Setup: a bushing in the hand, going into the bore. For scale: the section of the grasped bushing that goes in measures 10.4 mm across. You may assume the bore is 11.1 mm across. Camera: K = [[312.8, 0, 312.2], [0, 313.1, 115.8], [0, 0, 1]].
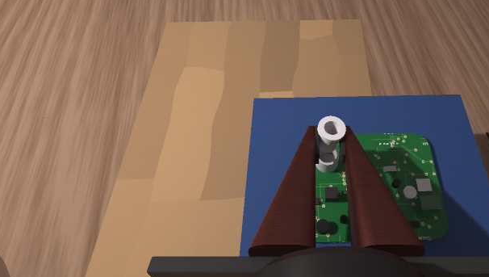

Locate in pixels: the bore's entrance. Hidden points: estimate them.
(327, 153)

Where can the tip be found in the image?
(326, 144)

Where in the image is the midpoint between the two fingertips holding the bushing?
(328, 129)

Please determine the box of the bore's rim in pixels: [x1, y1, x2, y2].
[317, 145, 337, 162]

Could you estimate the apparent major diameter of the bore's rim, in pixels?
19 px

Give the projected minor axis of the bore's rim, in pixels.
17 px

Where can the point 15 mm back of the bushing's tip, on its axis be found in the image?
(331, 130)

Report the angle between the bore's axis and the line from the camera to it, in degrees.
25°

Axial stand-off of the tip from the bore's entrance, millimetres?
11.0 mm

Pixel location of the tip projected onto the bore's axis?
(328, 145)

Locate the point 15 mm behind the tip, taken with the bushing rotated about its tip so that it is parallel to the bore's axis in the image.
(328, 130)

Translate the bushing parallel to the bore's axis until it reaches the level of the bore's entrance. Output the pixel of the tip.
(326, 152)
